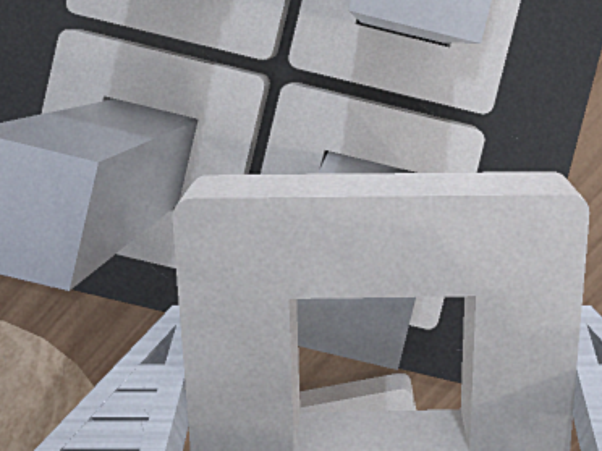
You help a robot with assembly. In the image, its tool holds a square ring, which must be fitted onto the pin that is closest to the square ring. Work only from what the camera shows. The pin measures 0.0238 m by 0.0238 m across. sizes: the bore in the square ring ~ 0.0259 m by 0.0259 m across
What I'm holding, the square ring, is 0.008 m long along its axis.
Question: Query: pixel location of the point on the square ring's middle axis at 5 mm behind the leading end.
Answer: (381,362)
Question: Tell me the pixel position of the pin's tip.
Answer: (348,291)
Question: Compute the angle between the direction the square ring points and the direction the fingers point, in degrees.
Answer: 26
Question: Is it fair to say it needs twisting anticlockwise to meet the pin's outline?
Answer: No
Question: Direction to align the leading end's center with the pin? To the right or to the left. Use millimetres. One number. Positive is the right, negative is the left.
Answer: -5.9
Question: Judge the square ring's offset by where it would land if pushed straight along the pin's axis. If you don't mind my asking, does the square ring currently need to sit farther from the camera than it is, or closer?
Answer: closer
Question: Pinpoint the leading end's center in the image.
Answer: (380,340)
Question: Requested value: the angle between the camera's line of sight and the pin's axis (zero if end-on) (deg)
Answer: 23
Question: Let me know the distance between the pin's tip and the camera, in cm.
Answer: 11.3 cm
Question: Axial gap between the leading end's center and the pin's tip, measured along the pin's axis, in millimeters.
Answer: 13.0 mm
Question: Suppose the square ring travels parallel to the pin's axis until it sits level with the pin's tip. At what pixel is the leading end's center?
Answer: (381,303)
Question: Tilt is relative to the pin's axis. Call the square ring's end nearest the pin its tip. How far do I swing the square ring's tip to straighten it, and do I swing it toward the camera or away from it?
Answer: 9°, away from the camera
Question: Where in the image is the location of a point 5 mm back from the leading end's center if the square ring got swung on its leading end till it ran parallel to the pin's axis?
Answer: (380,357)
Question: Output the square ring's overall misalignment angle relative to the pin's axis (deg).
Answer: 10
